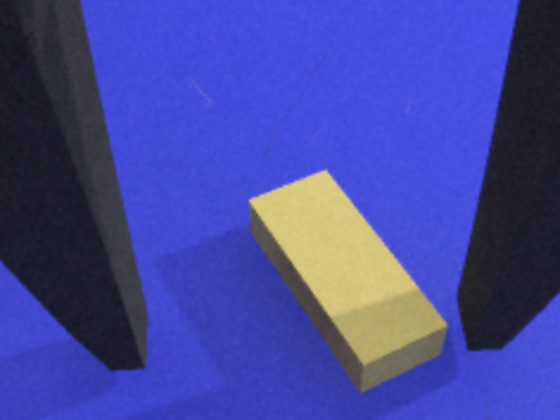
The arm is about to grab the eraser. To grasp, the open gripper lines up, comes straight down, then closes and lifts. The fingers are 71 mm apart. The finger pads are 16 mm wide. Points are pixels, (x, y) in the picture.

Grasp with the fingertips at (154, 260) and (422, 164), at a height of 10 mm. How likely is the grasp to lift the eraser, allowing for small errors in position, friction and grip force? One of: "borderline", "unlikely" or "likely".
borderline
